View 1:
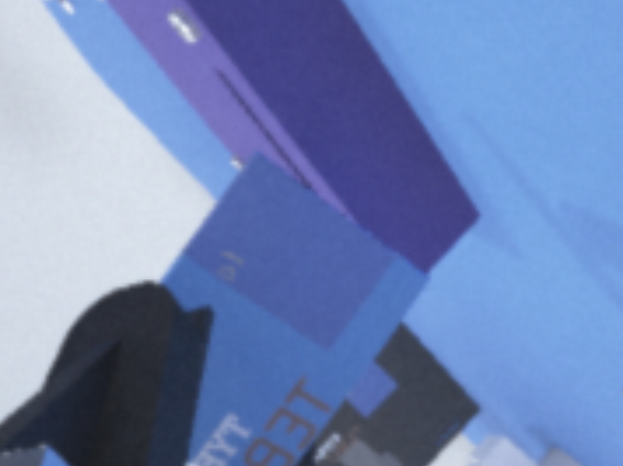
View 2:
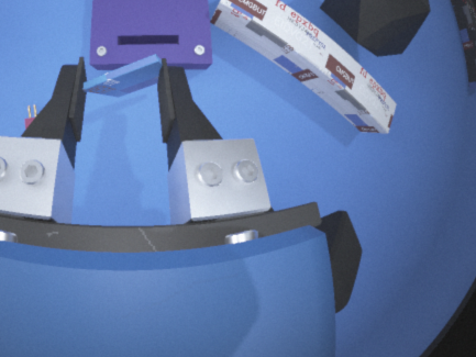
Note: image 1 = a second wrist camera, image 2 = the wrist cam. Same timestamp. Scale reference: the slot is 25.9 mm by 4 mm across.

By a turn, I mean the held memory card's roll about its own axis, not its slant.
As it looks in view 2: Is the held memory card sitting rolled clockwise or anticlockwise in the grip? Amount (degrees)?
18 degrees anticlockwise

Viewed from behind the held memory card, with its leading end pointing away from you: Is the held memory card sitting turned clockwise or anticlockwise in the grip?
anticlockwise

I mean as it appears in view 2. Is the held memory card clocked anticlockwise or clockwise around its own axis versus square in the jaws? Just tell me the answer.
anticlockwise
